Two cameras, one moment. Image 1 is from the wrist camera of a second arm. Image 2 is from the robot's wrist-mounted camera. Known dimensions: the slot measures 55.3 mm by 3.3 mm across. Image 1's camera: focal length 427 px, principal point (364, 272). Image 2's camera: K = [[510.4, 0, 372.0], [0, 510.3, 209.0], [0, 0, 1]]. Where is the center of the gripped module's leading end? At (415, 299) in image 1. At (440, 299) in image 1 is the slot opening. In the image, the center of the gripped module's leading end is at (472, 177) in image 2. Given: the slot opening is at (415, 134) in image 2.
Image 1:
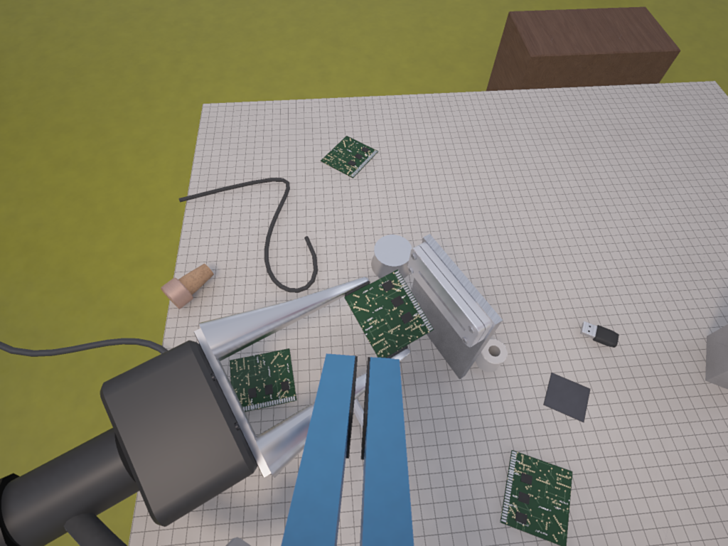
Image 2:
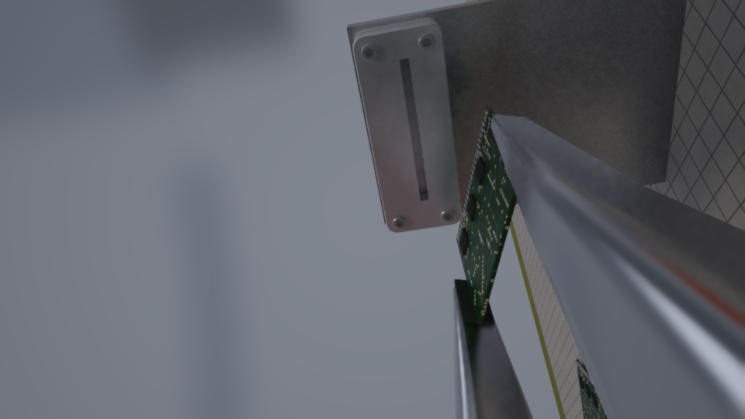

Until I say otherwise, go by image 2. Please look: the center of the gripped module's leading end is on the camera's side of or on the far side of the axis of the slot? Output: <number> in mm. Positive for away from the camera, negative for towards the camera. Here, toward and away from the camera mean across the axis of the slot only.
+18.9
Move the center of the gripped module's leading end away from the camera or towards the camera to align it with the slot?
towards
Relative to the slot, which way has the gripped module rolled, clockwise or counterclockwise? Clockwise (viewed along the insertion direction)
clockwise
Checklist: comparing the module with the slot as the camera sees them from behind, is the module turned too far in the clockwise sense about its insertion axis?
Yes
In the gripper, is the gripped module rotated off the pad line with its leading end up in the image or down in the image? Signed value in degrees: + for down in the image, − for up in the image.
0
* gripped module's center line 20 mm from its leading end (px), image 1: (393, 311)
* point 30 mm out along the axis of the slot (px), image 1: (406, 319)
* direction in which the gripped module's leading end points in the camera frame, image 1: [0.86, -0.44, 0.28]
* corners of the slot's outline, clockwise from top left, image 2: (399, 59), (409, 58), (429, 199), (420, 201)
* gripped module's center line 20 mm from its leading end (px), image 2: (481, 204)
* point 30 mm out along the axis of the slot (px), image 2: (421, 170)
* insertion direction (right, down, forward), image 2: [0.01, -0.49, 0.87]
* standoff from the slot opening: 8.1 mm
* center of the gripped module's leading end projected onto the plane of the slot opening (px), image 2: (468, 167)
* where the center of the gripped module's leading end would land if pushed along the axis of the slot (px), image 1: (424, 294)
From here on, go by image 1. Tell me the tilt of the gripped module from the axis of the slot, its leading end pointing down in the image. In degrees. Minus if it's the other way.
0
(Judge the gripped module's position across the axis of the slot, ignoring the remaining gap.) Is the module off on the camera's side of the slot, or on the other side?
the other side
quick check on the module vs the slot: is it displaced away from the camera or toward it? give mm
away from the camera, 22.5 mm
